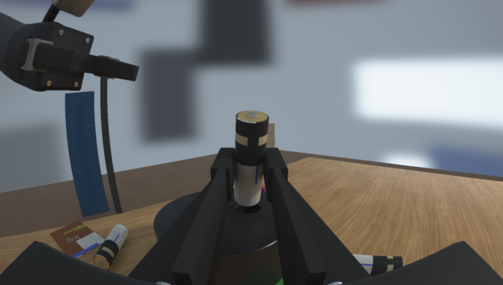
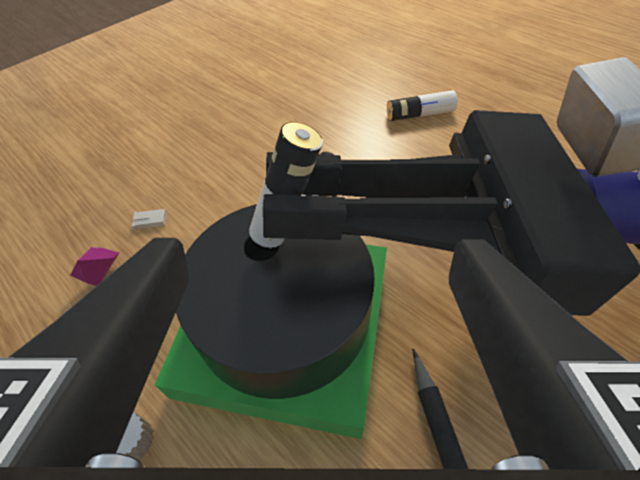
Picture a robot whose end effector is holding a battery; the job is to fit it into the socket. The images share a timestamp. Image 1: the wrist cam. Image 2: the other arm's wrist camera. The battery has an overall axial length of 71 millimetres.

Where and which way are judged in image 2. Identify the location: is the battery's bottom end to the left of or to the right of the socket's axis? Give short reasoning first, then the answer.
Lower end at x=266, y=233, socket at x=261, y=245
Gap along the axis ≈ 11.9 mm
Pushed straight in, it lands at x=269, y=246
Its miss has a component of 8.1 px to the right
Scale that way ≈ 1.66 px/mm
Offset = 8.1 / 1.66 = 4.9 mm
Final answer: Right
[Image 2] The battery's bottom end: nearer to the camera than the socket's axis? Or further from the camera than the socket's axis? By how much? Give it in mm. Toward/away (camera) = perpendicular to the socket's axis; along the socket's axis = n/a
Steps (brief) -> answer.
Image 2: lower end at x=266, y=233, socket at x=261, y=245
Image 1: lower end at x=247, y=197, socket at x=248, y=207
Let g be the gap along the axis, d the offset away from image 2's camera, and s the offset to the right in image 2
s ≈ 4.9 mm
In image 2 it looks 6.0 mm out along the axis: 0.61 g + 0.79 d - 0.01 s = 6.0
In image 1 it looks 8.4 mm out along the axis: 0.9 g + 0.09 d - 0.43 s = 8.4
Solving: g = 11.8 mm, d = -1.5 mm
Final answer: Nearer, 1.5 mm
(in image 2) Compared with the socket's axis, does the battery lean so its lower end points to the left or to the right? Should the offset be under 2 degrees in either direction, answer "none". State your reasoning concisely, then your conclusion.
Lower end at x=266, y=233
50 mm back along its center line: x=290, y=168
If it were straight, that would be at x=252, y=170
The difference has a component of 37.7 px to the right
At about 2.02 px/mm, that's 37.7 / 2.02 = 18.7 mm
Its top leans asin(18.7 / 50) = 22° that way, so its lower end points to the left
Final answer: Left
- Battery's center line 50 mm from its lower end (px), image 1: x=250, y=143
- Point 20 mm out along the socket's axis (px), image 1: x=247, y=185
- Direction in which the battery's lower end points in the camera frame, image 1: [-0.05, 0.87, 0.50]
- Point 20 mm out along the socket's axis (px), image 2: x=256, y=225
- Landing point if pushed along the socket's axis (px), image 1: x=247, y=210
